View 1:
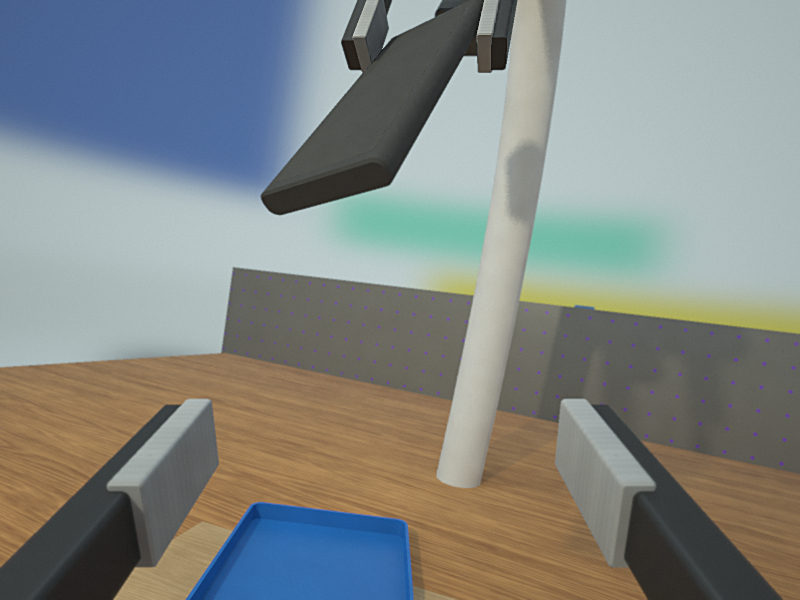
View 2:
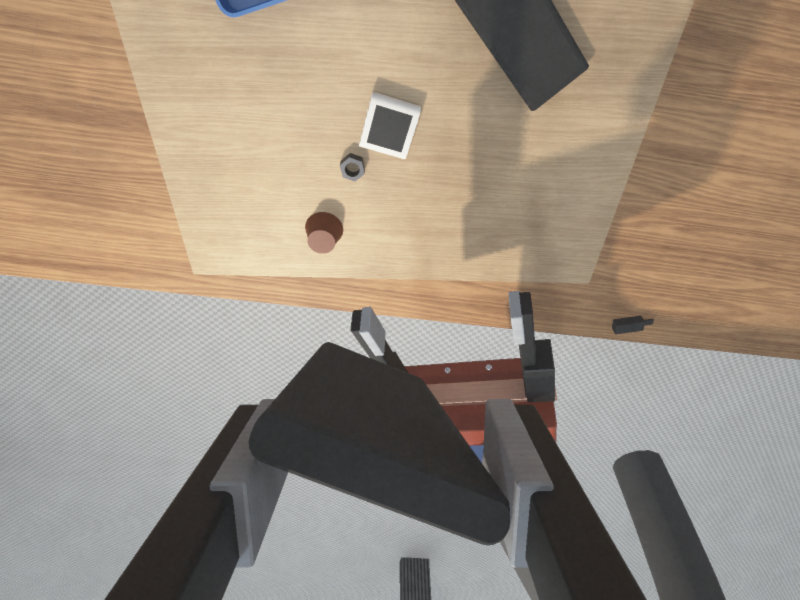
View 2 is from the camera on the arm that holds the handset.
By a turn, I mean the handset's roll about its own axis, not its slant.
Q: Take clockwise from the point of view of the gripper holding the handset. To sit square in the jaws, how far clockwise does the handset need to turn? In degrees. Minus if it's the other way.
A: -22.2

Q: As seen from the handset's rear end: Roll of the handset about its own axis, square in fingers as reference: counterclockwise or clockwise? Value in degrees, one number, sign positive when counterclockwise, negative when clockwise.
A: -22.2

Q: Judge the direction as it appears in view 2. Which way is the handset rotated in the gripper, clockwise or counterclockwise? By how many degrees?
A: 22.2° clockwise
